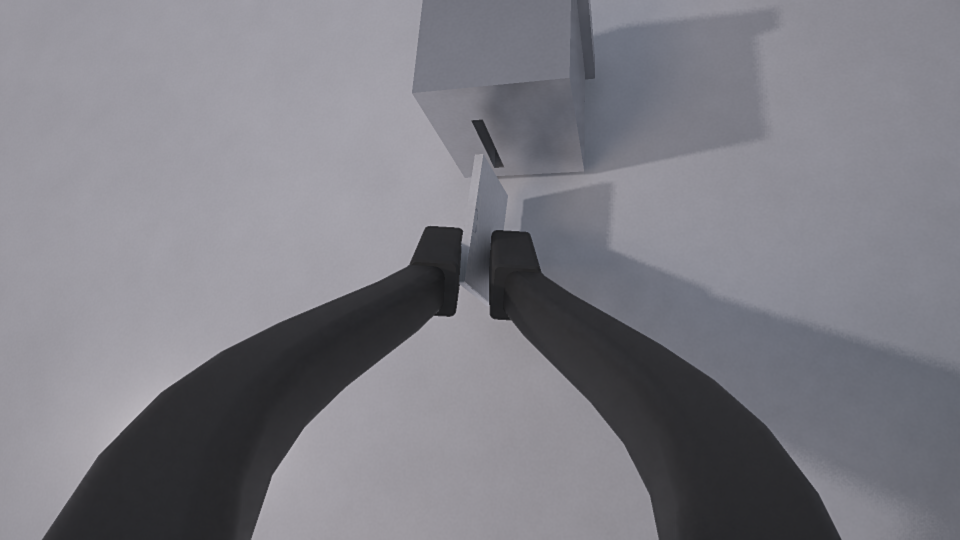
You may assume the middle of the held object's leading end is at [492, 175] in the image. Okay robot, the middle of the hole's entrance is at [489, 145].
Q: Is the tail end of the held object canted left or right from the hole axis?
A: left

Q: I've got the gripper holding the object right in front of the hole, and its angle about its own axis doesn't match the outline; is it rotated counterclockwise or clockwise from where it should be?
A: It's rotated 3° counterclockwise from where it should be.

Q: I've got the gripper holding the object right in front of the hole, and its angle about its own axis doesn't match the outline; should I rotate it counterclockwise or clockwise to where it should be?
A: Rotate it 3° clockwise.

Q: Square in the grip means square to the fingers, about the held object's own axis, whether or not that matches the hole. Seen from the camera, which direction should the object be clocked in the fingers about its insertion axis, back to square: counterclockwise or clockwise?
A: clockwise

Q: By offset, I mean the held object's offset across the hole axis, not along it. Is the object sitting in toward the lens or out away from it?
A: out

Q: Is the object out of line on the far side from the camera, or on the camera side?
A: On the far side from the camera, 2.5 mm.

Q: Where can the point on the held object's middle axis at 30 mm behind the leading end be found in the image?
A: [477, 287]

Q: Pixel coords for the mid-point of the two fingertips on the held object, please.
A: [476, 251]

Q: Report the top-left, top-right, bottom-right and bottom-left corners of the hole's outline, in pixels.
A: [470, 120], [482, 119], [504, 167], [494, 168]

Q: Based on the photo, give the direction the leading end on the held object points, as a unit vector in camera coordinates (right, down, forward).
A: [0.13, -0.95, 0.27]

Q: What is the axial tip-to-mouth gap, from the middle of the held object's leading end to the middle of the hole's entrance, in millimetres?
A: 7.3 mm

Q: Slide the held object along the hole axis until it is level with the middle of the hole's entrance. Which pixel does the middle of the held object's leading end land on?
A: [494, 150]

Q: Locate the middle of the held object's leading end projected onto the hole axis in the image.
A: [487, 171]
